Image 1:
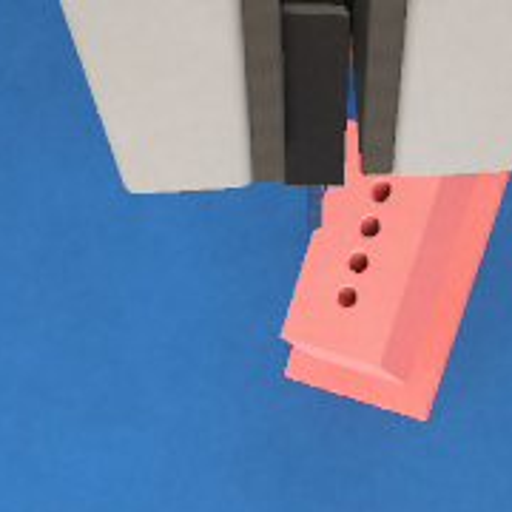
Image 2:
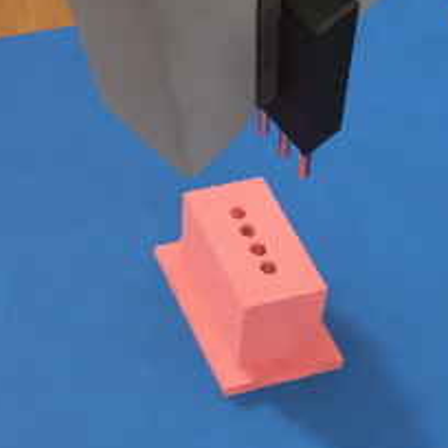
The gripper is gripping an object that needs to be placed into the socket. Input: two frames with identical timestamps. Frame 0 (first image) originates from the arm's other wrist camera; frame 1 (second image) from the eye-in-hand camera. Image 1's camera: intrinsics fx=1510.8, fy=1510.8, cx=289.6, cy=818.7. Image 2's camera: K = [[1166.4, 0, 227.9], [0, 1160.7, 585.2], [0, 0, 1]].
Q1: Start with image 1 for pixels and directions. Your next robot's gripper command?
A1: Tilt the object's back end 18 deg left and 14 deg down in the image, pivoting on its tip. Roll it 19 deg clockwise, as seen from its back end. Shift the object 0.6 mm left and 1.6 mm down in the image. Then guide it straight in.

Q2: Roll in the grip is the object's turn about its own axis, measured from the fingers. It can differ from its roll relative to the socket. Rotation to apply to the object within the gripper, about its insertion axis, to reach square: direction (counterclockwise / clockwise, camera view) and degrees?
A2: counterclockwise, 6°
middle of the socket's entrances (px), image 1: x=363, y=243
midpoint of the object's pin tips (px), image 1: x=317, y=167
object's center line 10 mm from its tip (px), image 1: x=318, y=68
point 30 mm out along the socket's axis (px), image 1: x=201, y=95
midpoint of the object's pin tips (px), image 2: x=273, y=140
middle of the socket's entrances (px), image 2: x=253, y=239
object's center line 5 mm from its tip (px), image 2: x=275, y=107
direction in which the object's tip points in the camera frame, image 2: [0.02, 0.15, 0.99]
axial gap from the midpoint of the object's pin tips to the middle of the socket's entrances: 12.1 mm
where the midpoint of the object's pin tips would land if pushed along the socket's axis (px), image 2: x=260, y=252
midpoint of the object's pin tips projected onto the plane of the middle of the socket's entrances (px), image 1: x=371, y=220
